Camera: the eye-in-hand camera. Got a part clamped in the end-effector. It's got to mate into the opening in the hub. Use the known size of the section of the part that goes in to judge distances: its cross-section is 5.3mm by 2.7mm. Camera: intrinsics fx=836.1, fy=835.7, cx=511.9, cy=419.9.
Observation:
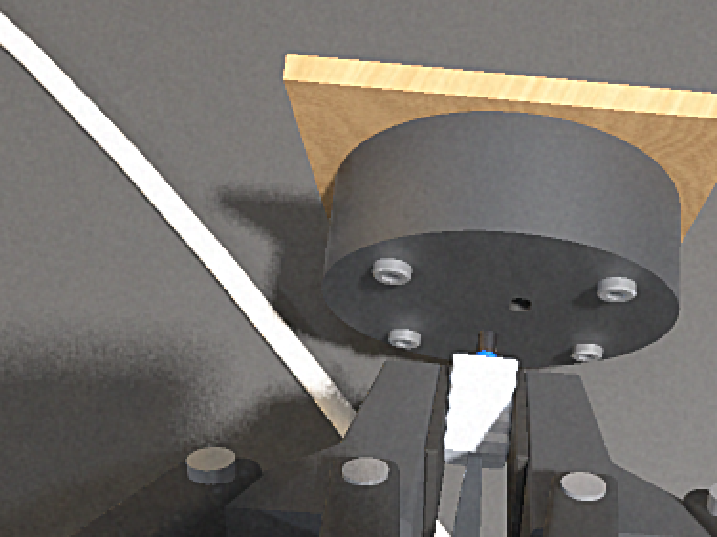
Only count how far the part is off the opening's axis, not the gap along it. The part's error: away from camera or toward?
Toward the camera.

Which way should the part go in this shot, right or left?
It should go right.

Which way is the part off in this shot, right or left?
It's off to the left.

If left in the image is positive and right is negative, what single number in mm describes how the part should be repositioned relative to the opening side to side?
-4.7 mm

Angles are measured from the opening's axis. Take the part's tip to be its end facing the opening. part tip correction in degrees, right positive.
-2

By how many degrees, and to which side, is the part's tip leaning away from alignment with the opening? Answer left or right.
2 degrees, right
